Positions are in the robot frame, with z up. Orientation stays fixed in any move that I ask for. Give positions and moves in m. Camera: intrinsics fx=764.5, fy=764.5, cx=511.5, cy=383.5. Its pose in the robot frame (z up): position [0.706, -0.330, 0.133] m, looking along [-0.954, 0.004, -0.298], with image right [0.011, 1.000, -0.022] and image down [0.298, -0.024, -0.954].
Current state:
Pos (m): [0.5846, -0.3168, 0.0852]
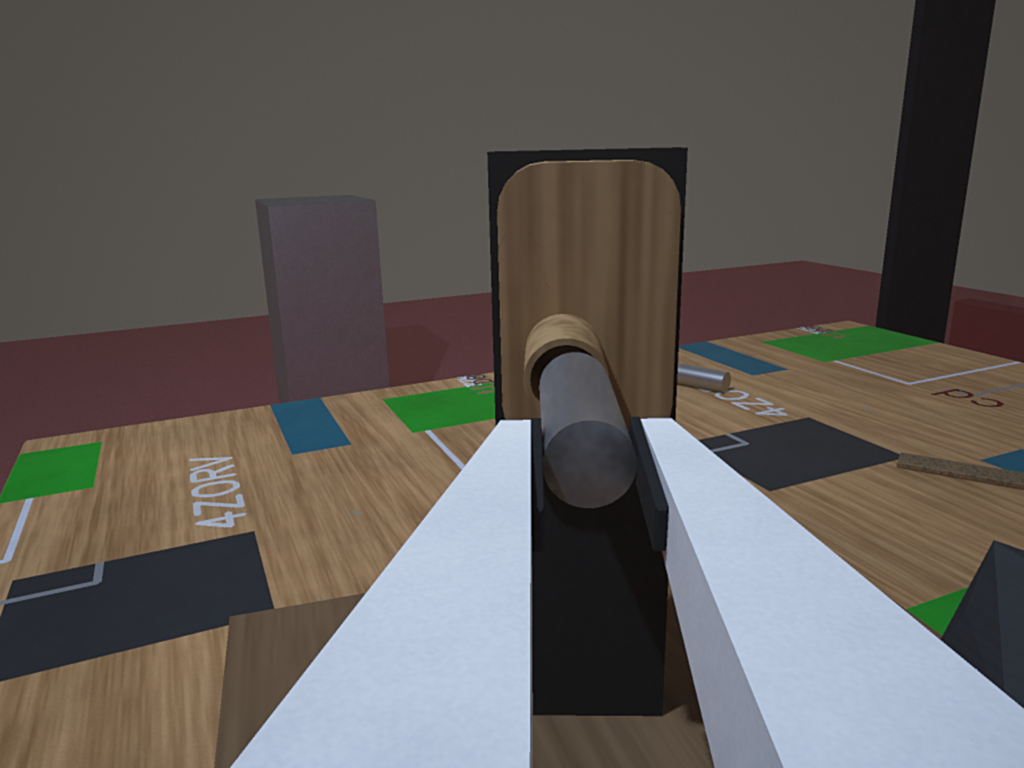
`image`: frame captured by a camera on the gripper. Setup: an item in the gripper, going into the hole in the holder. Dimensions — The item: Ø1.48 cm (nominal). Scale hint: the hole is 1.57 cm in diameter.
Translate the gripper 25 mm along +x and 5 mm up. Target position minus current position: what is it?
[0.0250, 0.0000, 0.0050]
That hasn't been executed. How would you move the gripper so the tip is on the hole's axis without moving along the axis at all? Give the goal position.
[0.5845, -0.3184, 0.0850]
